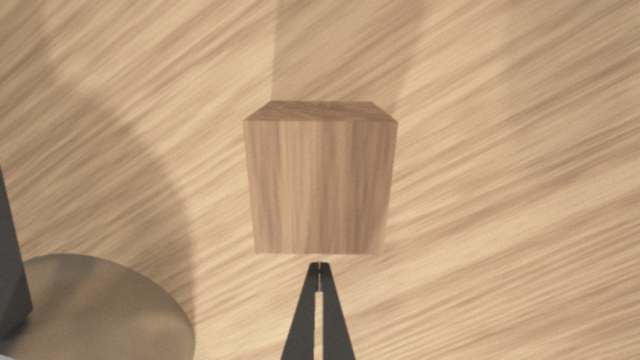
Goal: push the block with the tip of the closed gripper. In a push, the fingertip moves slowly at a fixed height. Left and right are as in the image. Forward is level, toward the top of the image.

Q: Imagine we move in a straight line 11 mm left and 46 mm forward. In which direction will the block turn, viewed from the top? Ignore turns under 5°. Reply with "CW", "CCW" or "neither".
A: CW

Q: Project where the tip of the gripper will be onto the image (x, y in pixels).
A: [293, 175]

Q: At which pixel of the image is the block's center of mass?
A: [320, 168]

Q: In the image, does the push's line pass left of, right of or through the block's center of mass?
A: Left of it
